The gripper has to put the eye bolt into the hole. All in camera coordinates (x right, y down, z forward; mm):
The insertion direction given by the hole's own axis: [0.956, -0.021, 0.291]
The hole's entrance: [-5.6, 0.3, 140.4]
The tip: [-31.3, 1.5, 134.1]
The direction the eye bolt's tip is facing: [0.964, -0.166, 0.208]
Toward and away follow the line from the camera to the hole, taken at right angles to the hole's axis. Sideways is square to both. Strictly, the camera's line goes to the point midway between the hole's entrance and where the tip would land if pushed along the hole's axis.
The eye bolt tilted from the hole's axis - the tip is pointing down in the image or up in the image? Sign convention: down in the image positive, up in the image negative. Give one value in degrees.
-8
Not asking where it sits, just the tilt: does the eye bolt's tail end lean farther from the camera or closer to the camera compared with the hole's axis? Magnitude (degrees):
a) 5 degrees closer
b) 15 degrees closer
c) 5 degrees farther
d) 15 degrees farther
c
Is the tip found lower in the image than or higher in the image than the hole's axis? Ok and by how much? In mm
0.7 mm lower
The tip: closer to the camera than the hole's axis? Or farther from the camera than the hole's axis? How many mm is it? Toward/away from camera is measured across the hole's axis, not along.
1.4 mm farther
